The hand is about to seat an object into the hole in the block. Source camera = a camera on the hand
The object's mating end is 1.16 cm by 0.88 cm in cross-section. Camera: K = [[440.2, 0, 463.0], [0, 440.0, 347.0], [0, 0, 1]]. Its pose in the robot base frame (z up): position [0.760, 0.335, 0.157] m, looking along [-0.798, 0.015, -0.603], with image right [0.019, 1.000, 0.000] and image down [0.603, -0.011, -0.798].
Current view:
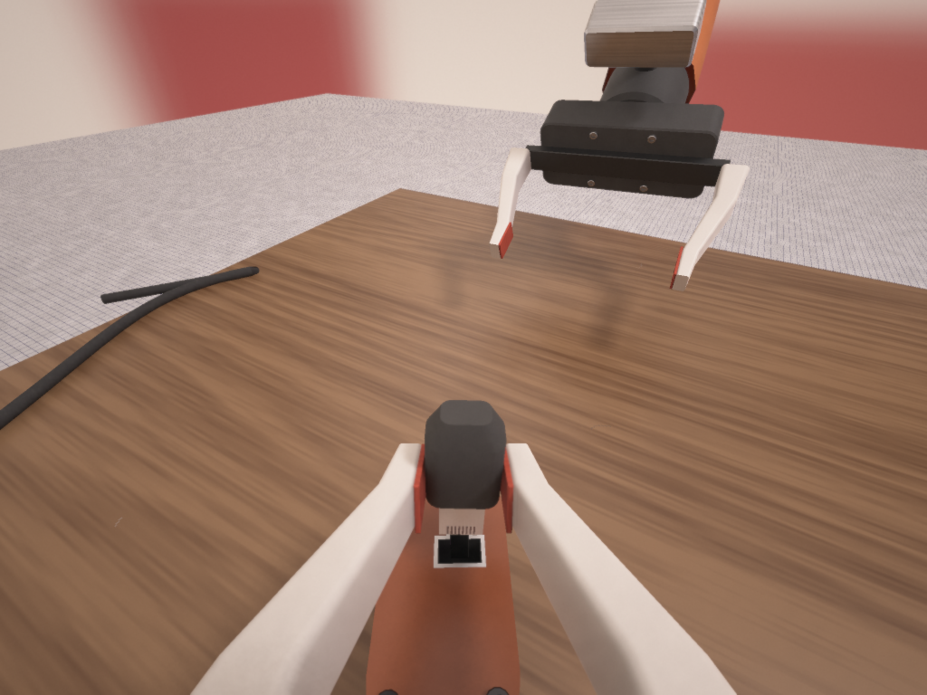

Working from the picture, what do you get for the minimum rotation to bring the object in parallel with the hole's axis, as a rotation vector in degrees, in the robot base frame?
[2, 3, 0]

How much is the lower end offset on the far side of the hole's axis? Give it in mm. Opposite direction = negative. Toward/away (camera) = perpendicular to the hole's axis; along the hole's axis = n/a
+3.9

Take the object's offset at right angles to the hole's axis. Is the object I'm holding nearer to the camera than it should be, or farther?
It's farther than it should be.

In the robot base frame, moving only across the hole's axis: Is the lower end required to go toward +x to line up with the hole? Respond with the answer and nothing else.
yes

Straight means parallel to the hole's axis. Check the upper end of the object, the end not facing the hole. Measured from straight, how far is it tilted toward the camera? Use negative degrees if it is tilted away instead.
-2.5°

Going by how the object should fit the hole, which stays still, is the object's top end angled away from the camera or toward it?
The top end is angled 2.5 degrees away from the camera.

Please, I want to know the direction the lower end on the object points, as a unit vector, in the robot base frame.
[0.04, -0.03, -1.00]

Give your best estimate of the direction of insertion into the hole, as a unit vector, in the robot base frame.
[0.00, 0.00, -1.00]
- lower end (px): (460, 524)
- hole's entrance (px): (459, 550)
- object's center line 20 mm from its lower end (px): (463, 475)
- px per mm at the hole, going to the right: 3.6
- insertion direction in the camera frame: [0.00, 0.80, 0.60]
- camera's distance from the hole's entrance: 13.3 cm
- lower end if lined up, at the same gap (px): (459, 537)
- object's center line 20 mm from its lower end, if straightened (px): (460, 478)
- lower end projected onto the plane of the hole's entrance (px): (460, 537)
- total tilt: 3.2°
